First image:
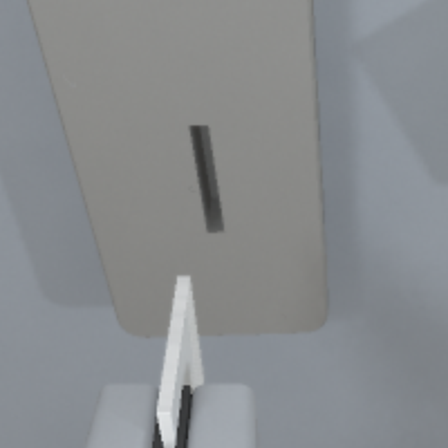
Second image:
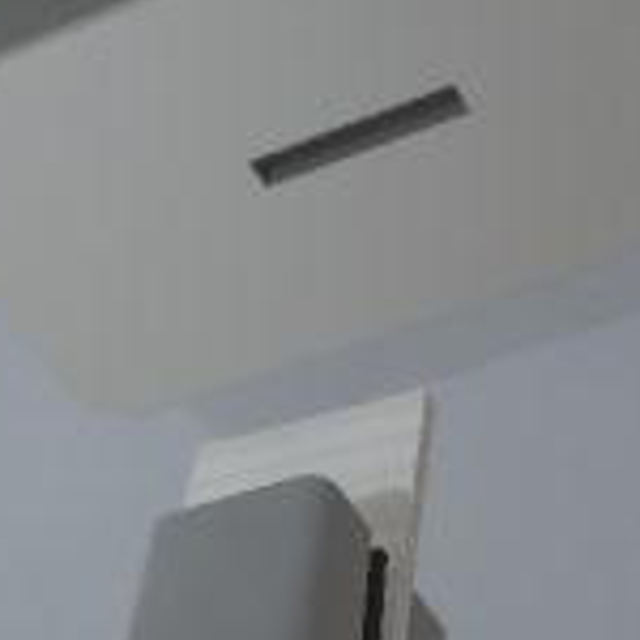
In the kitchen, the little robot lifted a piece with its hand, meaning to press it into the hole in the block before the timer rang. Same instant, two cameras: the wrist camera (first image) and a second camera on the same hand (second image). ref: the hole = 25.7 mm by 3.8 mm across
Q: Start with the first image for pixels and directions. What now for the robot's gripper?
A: Turn the piece 2° counterclockwise, as seen from its rear end. Then slide it straight in.
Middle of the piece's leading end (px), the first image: (191, 330)
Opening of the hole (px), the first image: (207, 181)
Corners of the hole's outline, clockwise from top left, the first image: (189, 126), (208, 125), (224, 232), (207, 232)
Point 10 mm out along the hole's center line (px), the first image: (204, 210)
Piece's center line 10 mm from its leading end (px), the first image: (186, 369)
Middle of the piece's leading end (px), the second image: (315, 424)
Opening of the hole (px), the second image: (357, 137)
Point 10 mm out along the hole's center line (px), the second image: (349, 195)
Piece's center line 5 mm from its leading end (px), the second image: (308, 463)
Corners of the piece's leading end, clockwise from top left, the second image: (198, 446), (426, 386), (436, 402), (210, 461)
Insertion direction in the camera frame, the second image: [-0.01, -0.79, 0.62]
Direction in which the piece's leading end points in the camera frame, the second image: [0.01, -0.79, 0.61]
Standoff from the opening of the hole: 45 mm
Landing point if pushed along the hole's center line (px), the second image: (359, 133)
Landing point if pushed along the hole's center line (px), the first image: (209, 183)
